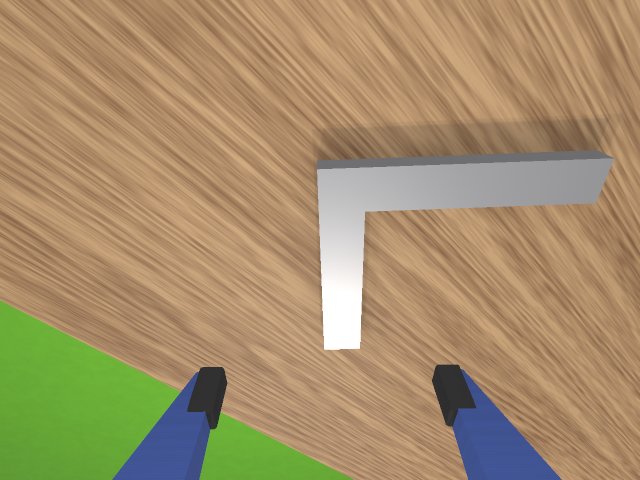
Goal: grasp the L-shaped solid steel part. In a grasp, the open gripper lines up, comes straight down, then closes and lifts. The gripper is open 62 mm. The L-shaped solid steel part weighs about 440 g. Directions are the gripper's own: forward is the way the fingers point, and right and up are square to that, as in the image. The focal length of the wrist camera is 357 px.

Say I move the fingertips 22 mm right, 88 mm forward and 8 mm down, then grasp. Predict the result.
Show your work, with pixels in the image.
Open fingertips: (306, 241) and (425, 240)
Their height above the table: 4 mm
Way in: clear.
The fingers overlap it by 7 mm from their tips.
Width at the pads: 21 mm
Once gripped, the pads press on it head-on.
Weight: about 440 g
Center of mass: (403, 228), 31 mm horizontally from the middle of where it's gripped
The pads can hold that.
Answer: It's held firmly, and lifts cleanly.

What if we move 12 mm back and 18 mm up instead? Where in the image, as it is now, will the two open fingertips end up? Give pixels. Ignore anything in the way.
(205, 367) and (460, 365)

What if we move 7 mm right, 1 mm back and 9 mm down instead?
(251, 394) and (450, 392)

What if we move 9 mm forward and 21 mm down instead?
(239, 392) and (416, 390)
